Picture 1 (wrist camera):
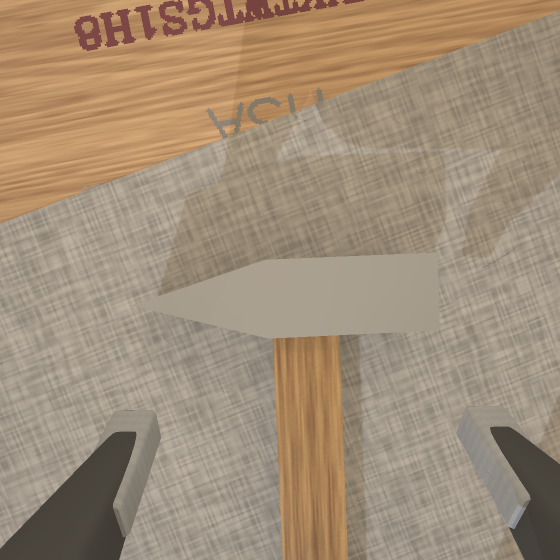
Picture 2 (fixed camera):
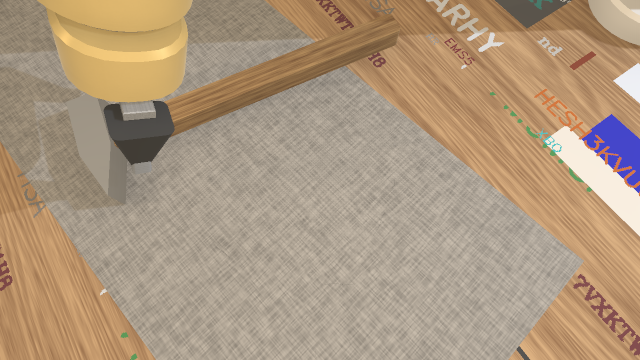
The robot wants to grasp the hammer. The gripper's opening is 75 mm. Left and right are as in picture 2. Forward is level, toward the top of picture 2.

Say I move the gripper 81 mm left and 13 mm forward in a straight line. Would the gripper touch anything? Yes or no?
No
